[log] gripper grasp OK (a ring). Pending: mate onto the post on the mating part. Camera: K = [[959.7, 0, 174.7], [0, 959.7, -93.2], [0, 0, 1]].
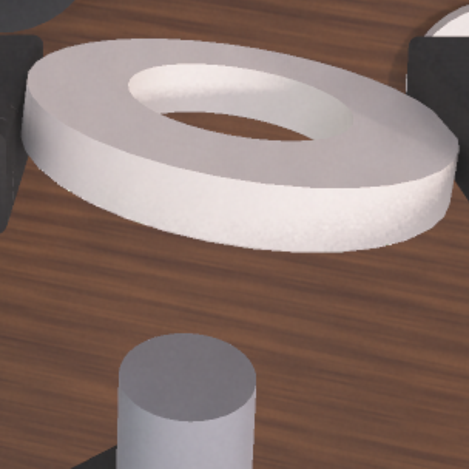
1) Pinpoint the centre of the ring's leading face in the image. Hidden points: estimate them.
(232, 151)
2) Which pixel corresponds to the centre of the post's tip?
(187, 374)
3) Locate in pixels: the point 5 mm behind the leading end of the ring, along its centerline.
(238, 108)
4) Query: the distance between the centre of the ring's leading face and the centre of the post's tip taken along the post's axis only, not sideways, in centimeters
3.0 cm
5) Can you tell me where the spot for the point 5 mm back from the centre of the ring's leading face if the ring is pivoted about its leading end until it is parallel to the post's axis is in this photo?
(234, 108)
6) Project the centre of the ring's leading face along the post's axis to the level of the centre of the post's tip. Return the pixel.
(222, 387)
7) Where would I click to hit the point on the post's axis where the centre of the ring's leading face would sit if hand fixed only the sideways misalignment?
(196, 141)
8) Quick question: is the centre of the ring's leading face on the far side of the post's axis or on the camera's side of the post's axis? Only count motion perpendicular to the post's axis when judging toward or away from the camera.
camera's side
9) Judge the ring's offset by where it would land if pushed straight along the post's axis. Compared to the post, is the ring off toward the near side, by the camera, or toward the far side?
Toward the near side, 2 mm.
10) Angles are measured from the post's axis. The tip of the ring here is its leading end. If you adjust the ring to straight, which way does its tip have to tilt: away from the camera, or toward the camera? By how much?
Away from the camera, 3 degrees
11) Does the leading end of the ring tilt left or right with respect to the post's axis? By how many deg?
left, 6 deg
